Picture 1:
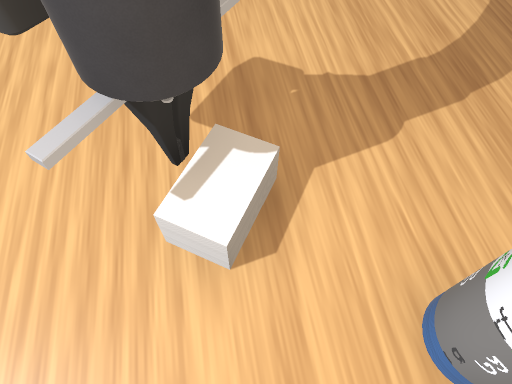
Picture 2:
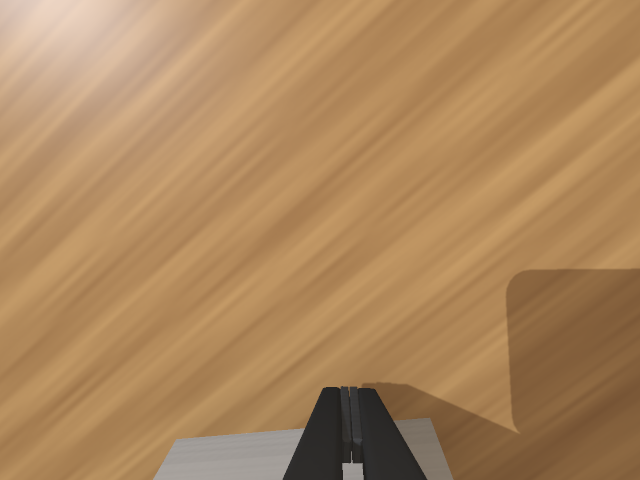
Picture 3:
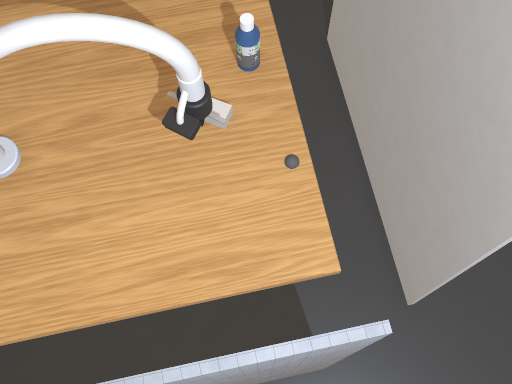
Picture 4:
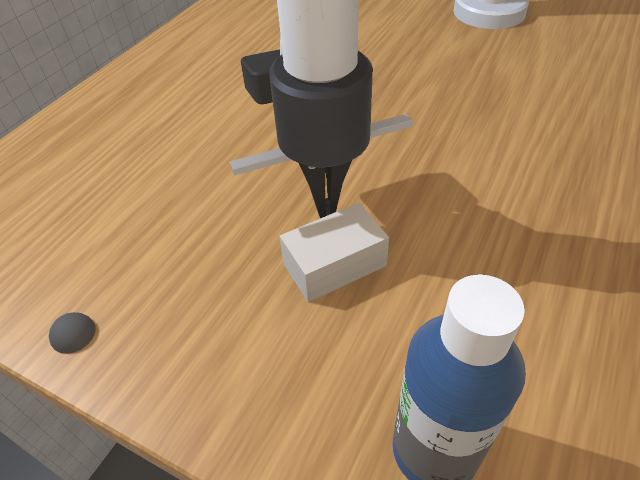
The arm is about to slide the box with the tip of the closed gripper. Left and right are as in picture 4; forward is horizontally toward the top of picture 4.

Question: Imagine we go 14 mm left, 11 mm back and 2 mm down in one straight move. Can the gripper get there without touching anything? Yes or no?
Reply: Yes
